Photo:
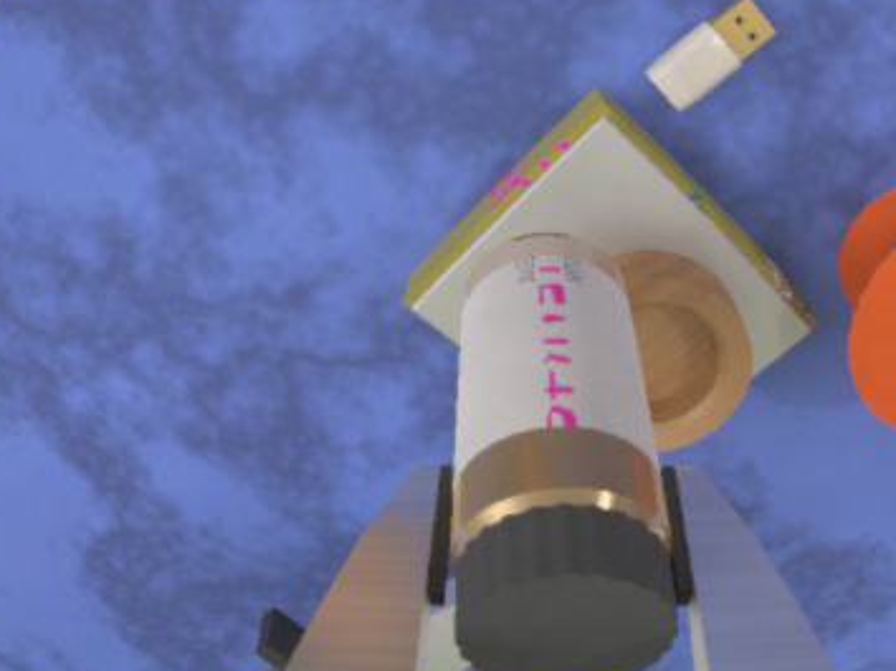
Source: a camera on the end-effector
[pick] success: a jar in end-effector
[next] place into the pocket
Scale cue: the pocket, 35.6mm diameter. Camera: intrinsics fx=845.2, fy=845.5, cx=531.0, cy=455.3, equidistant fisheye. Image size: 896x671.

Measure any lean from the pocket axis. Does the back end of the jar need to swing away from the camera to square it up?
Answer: No
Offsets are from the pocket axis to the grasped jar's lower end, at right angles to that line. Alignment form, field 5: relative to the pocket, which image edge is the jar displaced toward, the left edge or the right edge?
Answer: Left edge
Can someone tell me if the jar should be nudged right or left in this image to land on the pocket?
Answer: It should be nudged right.
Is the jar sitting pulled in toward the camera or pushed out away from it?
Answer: Pulled in toward the camera, 35.7 mm.
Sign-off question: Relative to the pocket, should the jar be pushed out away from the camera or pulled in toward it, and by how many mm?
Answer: Out away from the camera, 35.7 mm
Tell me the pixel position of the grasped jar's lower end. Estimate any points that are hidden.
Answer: (544, 295)
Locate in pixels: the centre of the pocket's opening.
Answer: (652, 371)
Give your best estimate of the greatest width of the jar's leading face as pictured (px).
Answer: 142
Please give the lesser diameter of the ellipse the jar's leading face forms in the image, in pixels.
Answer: 114
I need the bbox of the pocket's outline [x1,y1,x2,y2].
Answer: [582, 310, 721, 428]
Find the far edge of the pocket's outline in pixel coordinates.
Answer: (658, 427)
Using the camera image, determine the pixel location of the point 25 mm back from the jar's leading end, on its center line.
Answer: (549, 373)
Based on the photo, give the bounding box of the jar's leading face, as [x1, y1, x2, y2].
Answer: [473, 236, 615, 350]
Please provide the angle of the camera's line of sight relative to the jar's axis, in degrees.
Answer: 36
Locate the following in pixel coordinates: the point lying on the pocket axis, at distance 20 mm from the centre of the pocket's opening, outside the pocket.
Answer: (662, 418)
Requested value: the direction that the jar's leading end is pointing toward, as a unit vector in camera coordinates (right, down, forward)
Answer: [-0.03, -0.73, 0.69]
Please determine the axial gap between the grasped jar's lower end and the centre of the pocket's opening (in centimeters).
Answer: 1.94
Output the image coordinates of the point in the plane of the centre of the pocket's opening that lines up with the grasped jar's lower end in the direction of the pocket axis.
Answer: (542, 257)
